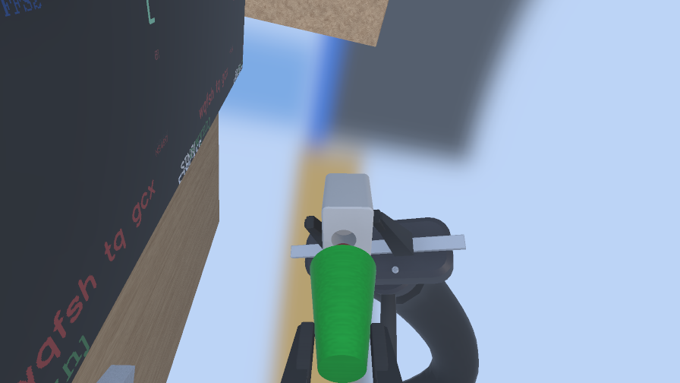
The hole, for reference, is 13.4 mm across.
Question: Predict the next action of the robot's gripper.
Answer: It's lined up and straight, so guide it straight in.
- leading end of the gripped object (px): x=343, y=252
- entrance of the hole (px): x=343, y=239
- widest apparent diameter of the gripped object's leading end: 24 px
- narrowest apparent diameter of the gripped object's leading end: 18 px
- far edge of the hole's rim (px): x=343, y=249
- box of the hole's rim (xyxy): [331, 229, 356, 249]
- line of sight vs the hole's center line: 39°
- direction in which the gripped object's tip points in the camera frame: [0.02, -0.51, 0.86]
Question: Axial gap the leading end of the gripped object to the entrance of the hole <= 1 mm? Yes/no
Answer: no
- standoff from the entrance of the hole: 10 mm
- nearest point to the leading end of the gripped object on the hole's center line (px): x=343, y=252
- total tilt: 0°
